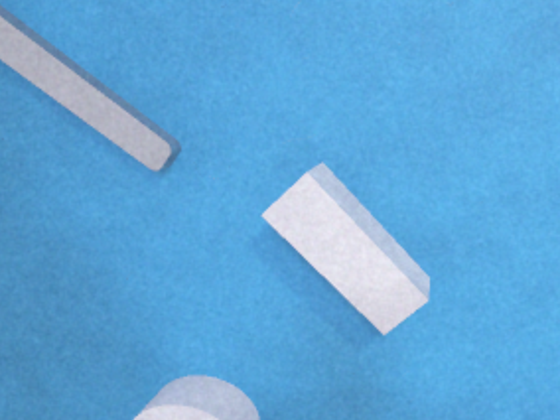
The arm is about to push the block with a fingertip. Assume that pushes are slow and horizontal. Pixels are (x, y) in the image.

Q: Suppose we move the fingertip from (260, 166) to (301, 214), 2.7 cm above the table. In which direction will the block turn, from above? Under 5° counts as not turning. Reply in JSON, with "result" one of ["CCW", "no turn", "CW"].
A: {"result": "no turn"}
